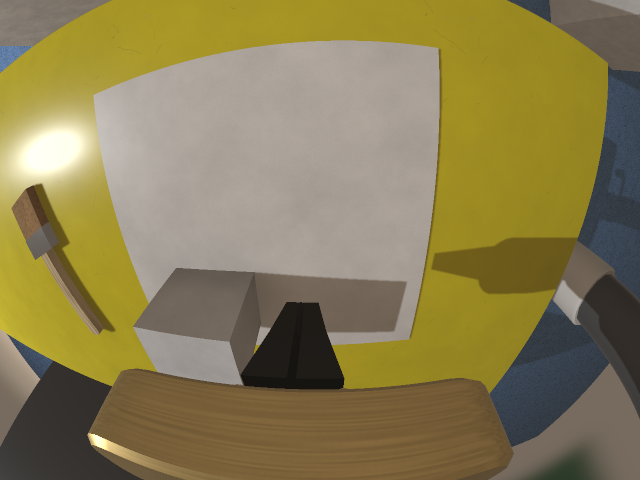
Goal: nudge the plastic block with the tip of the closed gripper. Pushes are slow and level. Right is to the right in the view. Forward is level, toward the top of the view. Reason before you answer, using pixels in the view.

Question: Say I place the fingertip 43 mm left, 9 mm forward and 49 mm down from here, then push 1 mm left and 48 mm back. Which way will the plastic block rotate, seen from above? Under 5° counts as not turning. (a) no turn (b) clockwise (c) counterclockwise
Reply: Center of mass: (205, 325)
Path: (245, 252) to (253, 305)
Looking along the push, its line passes 34 mm left of the center of mass.
Pushing on the left turns it clockwise.
Answer: b
